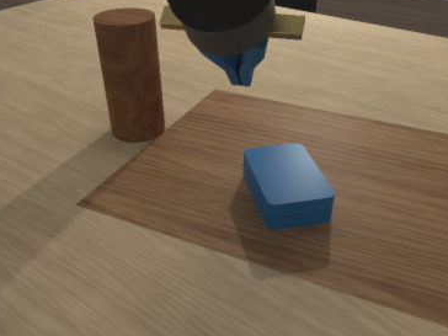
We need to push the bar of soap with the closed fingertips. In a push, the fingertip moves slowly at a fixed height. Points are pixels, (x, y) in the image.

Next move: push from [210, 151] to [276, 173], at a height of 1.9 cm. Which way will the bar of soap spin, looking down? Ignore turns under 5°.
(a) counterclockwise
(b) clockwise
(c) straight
b
